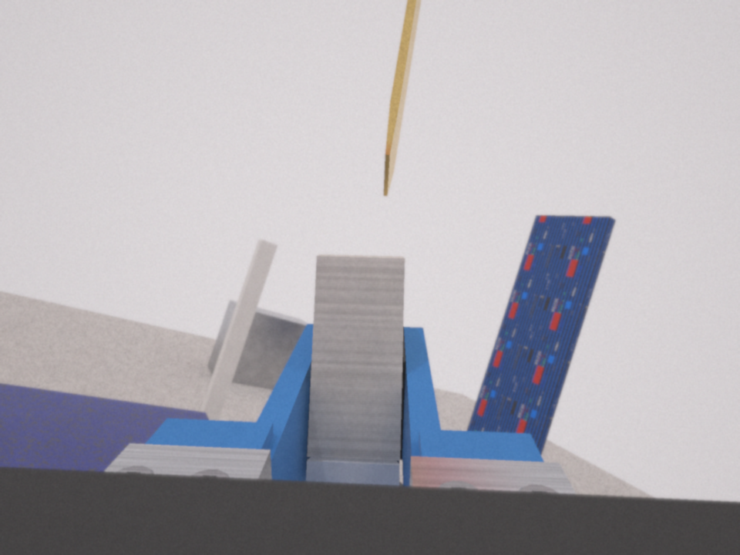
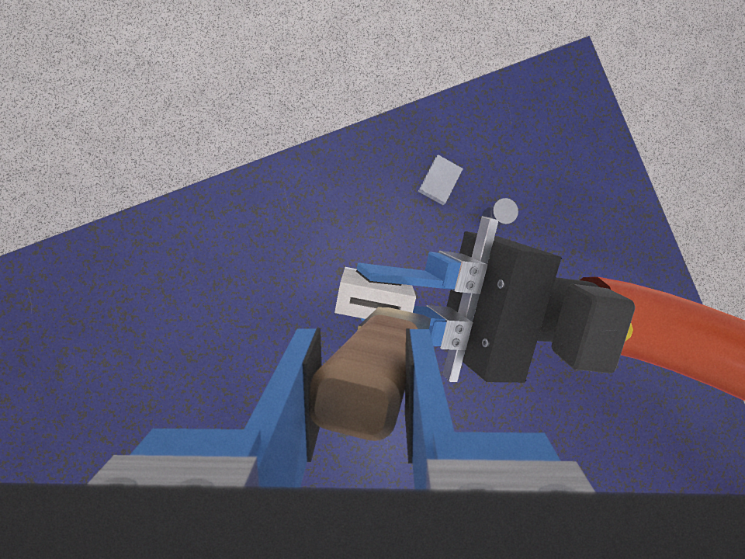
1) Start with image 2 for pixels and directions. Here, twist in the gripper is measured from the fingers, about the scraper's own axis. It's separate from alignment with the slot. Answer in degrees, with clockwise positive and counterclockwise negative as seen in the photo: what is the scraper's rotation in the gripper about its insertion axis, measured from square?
+11°

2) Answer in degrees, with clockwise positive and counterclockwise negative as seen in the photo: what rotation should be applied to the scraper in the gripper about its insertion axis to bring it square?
-11°

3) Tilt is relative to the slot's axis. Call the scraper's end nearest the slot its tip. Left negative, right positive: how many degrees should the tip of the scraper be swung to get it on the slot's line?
-7°

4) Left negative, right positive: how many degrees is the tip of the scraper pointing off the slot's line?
7°

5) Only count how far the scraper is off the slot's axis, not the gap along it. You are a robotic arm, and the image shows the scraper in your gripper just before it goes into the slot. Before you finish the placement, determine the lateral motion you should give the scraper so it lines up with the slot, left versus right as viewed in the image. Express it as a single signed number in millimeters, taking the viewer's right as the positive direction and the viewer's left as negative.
-13.6 mm

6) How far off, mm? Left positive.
-13.6 mm

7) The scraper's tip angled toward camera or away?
away
